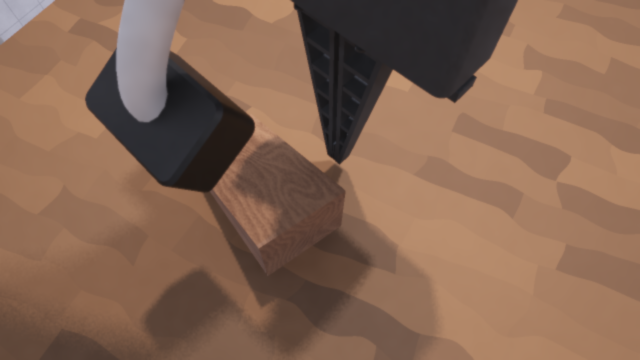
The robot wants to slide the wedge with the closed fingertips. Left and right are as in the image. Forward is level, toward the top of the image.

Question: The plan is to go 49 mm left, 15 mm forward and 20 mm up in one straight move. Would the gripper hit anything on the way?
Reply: No.
